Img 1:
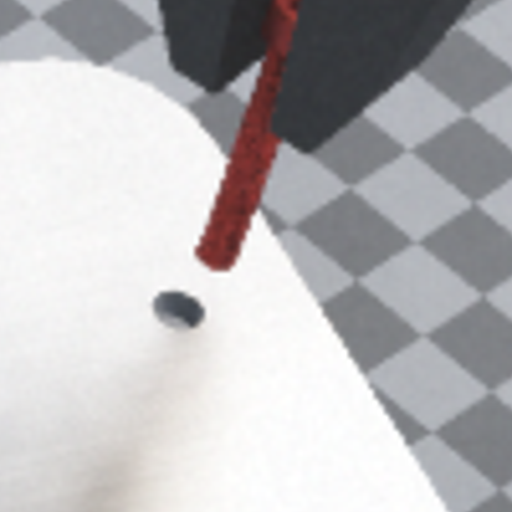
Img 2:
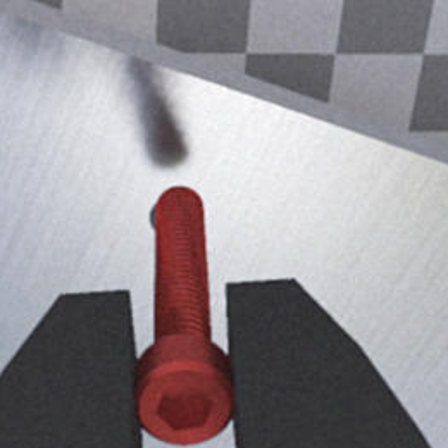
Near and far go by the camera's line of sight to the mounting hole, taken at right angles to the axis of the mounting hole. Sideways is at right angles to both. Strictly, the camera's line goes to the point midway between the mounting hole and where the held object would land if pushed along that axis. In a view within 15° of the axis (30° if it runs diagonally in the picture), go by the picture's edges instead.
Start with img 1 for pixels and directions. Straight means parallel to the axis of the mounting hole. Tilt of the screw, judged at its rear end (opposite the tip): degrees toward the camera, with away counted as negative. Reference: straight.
-11°
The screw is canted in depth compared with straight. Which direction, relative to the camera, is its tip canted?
Toward the camera
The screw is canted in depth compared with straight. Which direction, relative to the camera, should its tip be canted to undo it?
Away from the camera
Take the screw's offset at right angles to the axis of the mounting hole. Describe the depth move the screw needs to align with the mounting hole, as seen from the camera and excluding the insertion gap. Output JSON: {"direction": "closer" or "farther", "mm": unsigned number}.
{"direction": "closer", "mm": 4.4}
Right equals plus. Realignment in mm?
-2.1 mm
